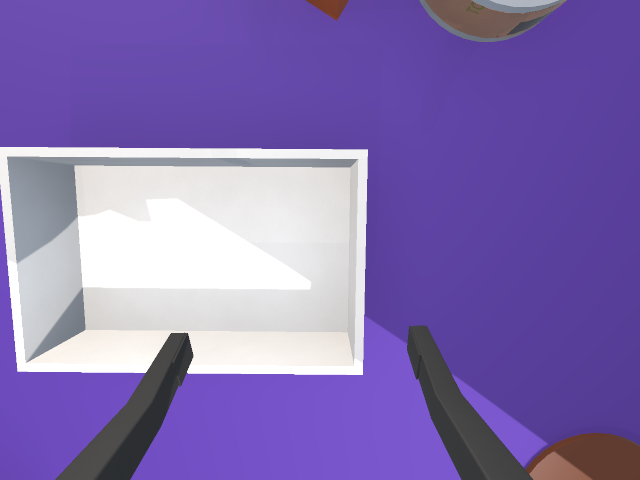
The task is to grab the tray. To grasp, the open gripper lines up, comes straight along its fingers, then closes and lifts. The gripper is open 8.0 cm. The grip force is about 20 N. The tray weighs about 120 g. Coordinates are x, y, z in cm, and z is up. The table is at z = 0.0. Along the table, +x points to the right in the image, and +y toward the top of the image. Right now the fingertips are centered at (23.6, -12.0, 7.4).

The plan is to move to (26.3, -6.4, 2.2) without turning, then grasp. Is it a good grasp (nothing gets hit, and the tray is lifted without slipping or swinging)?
Yes

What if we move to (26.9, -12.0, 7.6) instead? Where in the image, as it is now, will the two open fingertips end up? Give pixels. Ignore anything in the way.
(279, 347) and (500, 340)

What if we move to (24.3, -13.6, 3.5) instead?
(237, 342) and (402, 337)

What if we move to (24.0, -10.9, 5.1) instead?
(217, 297) and (404, 291)

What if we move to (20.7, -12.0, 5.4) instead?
(139, 325) and (327, 319)
